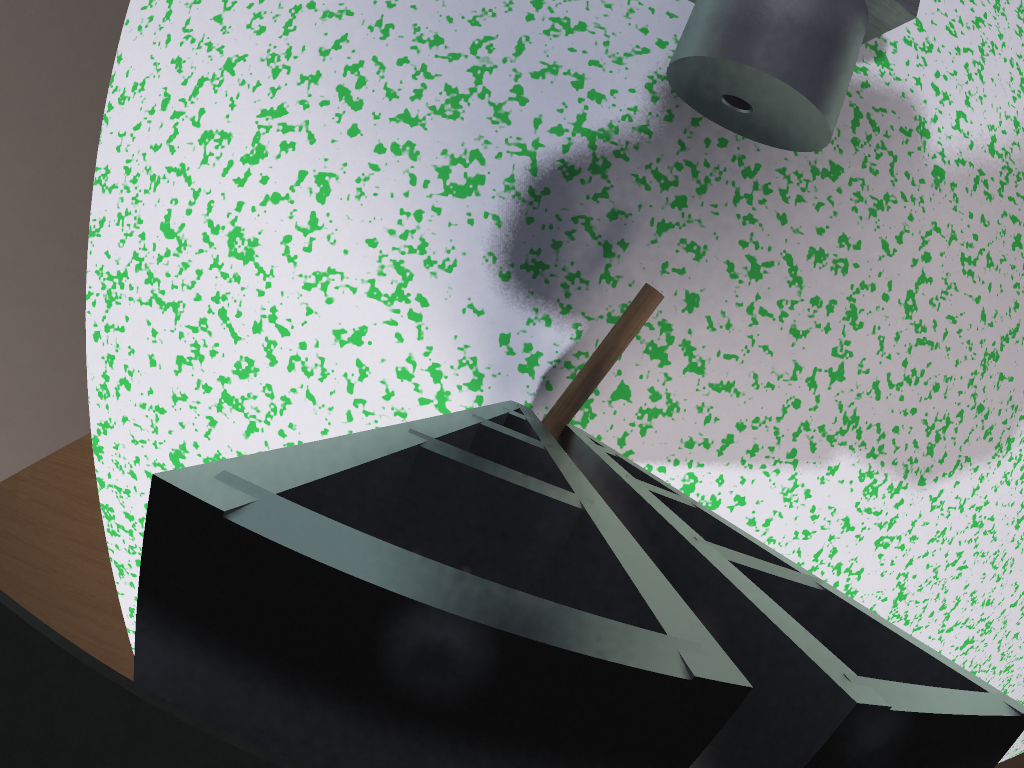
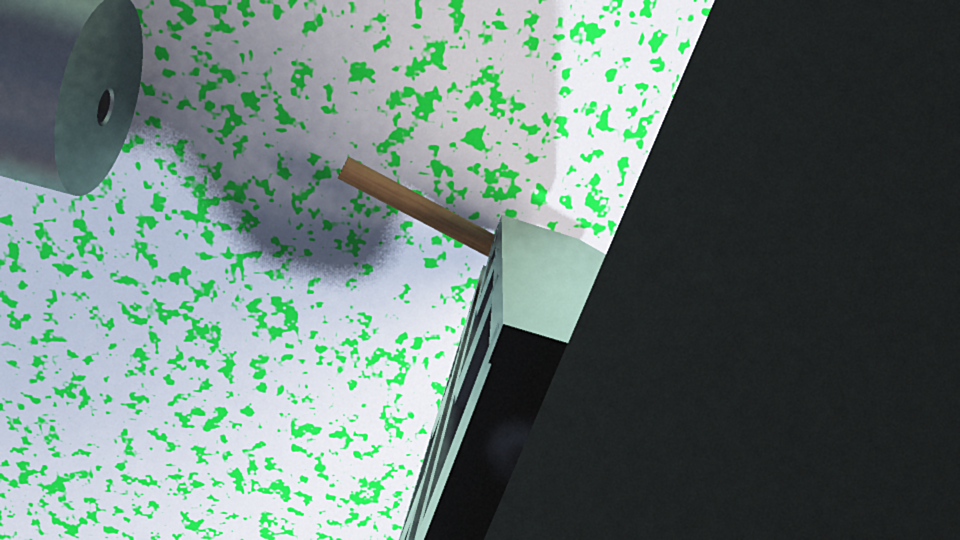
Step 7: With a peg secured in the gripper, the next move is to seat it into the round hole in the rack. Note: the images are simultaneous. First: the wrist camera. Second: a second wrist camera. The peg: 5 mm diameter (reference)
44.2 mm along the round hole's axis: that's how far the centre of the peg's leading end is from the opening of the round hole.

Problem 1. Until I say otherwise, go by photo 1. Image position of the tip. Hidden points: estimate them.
[655, 290]
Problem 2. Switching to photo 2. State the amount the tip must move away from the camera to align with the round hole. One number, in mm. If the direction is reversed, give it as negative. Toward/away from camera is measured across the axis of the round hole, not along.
-3.4
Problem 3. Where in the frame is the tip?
[343, 167]
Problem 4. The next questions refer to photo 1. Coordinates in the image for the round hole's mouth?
[736, 103]
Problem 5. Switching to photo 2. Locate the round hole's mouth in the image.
[105, 107]
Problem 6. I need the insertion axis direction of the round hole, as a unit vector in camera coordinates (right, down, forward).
[-0.95, -0.26, -0.19]
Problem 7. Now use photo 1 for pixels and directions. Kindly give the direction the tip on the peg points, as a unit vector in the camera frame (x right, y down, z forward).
[0.58, -0.79, -0.20]
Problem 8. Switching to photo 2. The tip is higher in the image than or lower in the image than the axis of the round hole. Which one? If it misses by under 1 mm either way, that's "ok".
higher
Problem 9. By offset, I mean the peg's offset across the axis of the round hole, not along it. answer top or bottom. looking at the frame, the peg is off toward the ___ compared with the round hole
top
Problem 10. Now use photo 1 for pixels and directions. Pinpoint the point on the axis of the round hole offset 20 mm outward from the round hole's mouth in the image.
[703, 184]
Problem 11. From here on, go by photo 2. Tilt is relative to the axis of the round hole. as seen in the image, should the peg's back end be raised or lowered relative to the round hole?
it should be raised.
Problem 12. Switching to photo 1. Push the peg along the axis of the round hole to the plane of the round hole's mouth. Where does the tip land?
[732, 108]
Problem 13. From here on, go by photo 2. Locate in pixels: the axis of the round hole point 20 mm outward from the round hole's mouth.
[215, 138]
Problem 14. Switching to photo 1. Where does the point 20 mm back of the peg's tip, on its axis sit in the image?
[598, 365]
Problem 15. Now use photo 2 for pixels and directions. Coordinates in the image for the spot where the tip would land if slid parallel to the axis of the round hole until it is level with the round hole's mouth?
[114, 100]
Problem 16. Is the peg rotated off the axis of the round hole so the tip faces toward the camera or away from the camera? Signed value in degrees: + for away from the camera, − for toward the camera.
-4
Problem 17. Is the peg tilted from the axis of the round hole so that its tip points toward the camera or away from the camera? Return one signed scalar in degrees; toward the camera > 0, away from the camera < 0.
4
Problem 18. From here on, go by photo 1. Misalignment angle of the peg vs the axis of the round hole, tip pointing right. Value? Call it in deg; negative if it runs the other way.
12
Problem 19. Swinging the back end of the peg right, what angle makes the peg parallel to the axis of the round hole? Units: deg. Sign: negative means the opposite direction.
12
